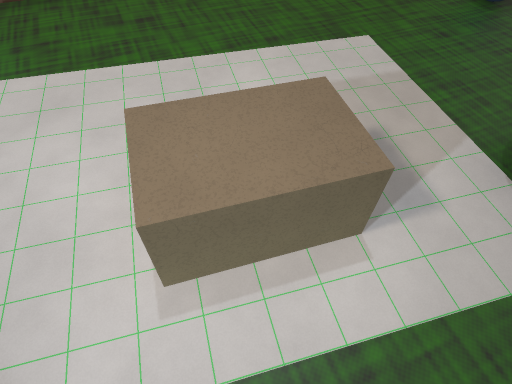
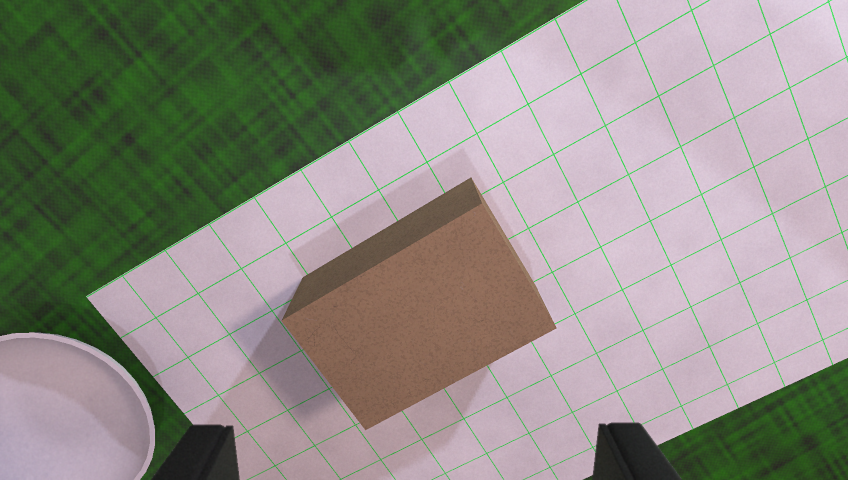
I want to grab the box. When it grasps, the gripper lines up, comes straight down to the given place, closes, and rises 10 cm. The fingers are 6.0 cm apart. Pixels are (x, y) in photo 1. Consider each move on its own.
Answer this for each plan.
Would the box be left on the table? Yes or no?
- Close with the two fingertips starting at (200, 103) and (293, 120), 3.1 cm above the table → Yes
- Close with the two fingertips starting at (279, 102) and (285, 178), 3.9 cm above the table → Yes
